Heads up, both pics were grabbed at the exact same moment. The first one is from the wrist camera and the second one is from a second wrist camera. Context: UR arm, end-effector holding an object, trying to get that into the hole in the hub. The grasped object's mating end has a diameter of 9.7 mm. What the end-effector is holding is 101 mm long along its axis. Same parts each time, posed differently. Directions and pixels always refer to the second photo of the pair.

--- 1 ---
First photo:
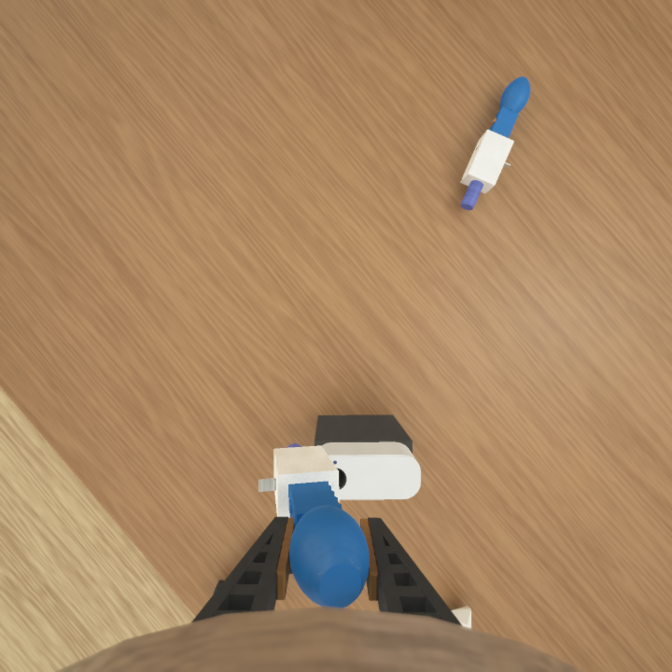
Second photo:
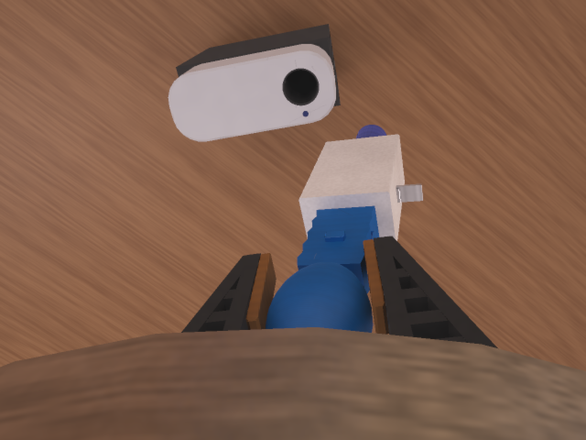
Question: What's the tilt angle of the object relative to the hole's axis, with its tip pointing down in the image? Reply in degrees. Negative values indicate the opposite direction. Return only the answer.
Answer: -7

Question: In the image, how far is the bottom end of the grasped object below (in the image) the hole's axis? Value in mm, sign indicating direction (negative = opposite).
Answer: 14

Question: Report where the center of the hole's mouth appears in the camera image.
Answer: [300, 87]

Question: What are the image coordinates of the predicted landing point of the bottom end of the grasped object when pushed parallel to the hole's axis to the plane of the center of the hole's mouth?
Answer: [369, 129]

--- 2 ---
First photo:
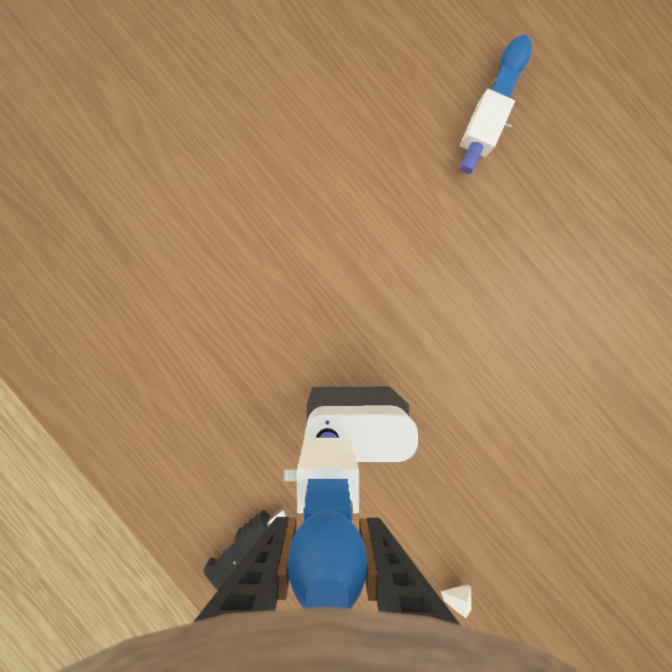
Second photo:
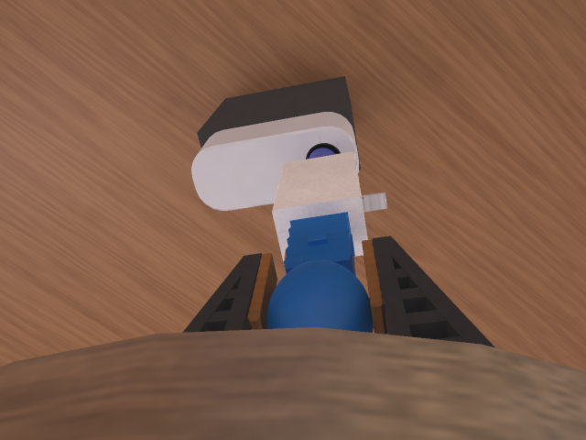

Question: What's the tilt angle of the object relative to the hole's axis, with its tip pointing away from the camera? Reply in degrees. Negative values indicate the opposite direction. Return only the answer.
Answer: 0

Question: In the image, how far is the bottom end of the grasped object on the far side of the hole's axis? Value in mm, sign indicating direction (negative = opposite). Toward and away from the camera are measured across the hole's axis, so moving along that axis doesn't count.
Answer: 0

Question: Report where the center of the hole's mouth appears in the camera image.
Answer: [324, 160]

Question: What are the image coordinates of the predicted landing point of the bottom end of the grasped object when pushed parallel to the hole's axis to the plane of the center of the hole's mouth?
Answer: [322, 160]

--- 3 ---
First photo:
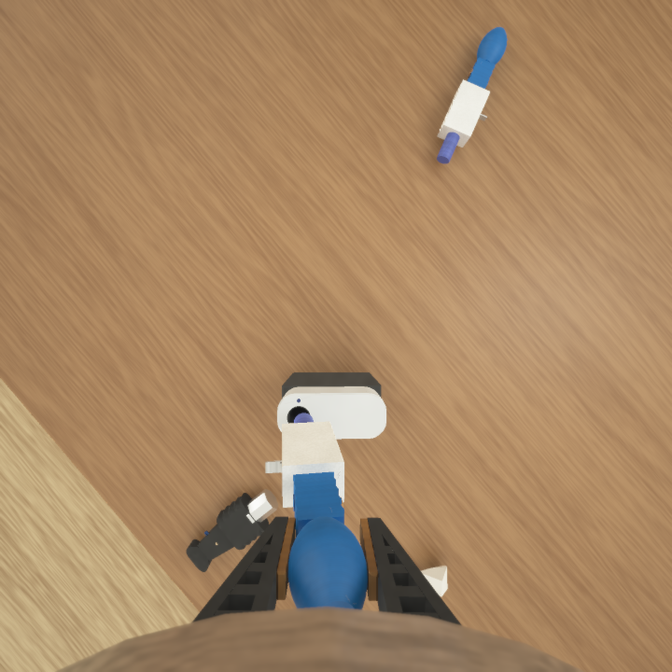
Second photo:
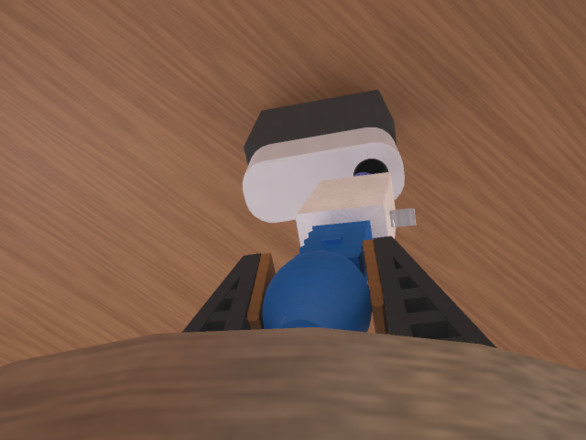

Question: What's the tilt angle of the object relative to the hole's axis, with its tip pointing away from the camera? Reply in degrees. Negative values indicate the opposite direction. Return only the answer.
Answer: 9

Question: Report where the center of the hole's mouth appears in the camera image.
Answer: [371, 175]

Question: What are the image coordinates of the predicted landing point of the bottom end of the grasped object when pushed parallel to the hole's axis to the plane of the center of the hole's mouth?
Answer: [362, 177]

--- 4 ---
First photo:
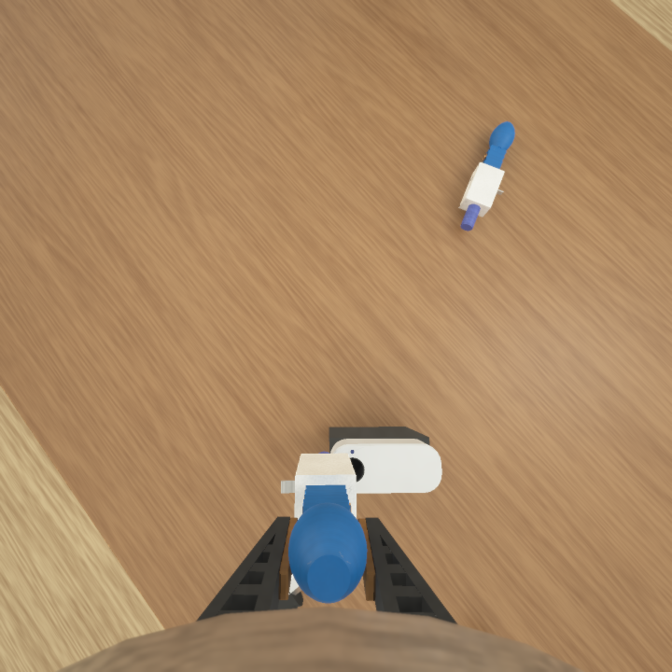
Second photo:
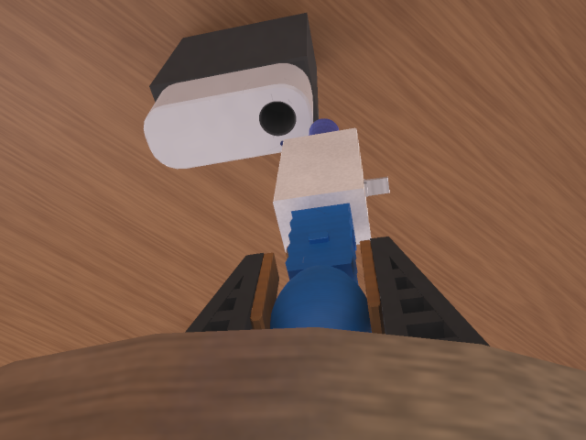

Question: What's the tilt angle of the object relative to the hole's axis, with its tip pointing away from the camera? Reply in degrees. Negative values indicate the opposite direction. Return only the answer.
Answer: 2

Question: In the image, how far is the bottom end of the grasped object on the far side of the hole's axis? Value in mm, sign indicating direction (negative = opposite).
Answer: 2

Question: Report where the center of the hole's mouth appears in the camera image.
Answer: [277, 118]

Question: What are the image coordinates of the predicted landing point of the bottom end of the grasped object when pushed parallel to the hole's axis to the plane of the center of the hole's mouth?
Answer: [323, 125]

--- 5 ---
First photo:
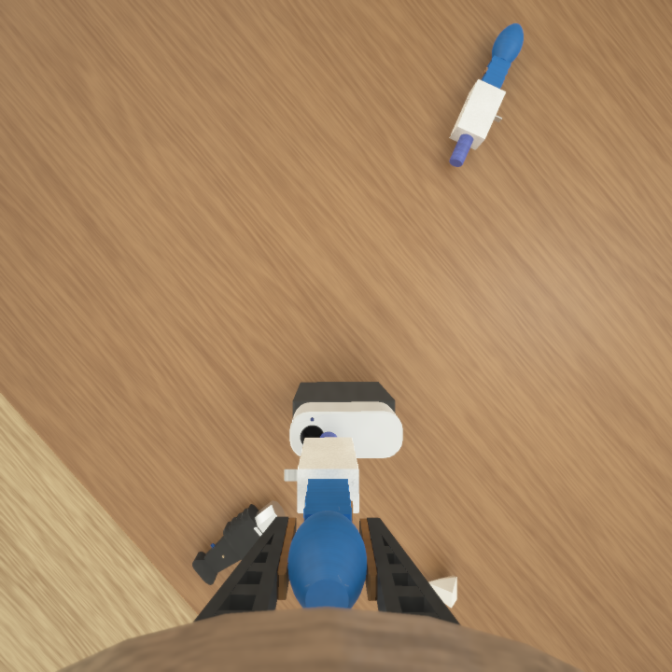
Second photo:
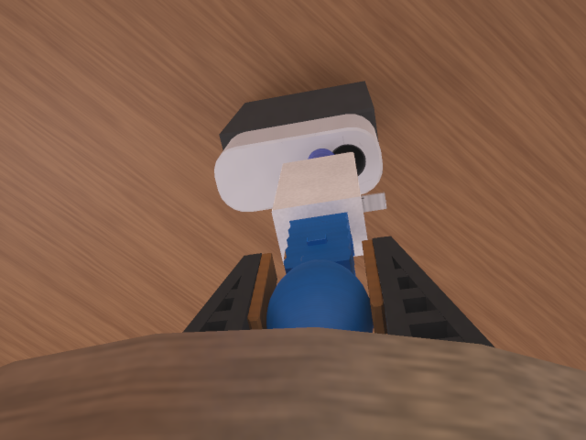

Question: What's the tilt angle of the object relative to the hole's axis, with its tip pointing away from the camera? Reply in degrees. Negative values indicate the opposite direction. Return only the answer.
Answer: -1

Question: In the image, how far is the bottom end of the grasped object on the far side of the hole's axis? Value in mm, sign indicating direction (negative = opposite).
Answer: 0

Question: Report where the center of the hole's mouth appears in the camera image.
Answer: [347, 162]

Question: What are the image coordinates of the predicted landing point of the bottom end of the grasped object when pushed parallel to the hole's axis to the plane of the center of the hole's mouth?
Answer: [322, 161]
